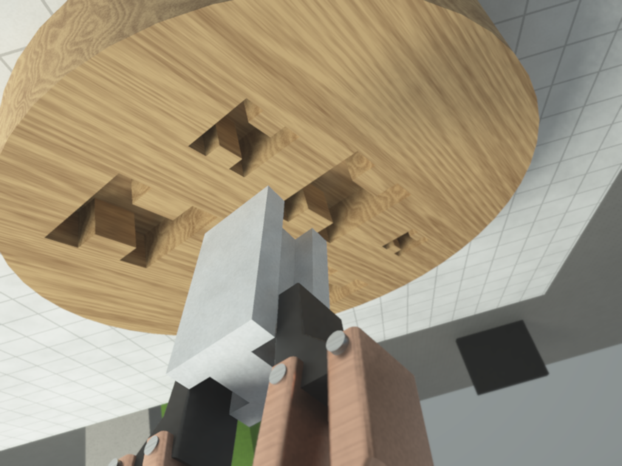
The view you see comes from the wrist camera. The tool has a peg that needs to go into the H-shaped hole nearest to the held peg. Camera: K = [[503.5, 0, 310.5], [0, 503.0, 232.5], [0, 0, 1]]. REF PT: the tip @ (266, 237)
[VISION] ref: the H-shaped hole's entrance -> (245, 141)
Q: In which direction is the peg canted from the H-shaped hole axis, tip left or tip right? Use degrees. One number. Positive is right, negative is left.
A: 11

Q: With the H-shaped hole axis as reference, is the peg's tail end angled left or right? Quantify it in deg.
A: left, 11°

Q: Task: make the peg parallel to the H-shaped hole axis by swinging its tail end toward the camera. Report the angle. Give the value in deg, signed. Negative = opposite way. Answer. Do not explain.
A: -23
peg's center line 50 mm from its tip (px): (253, 349)
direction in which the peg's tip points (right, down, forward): [-0.01, -0.59, 0.81]
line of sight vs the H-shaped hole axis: 47°
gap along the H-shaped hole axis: 45.9 mm
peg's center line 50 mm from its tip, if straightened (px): (297, 378)
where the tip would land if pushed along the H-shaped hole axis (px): (244, 140)
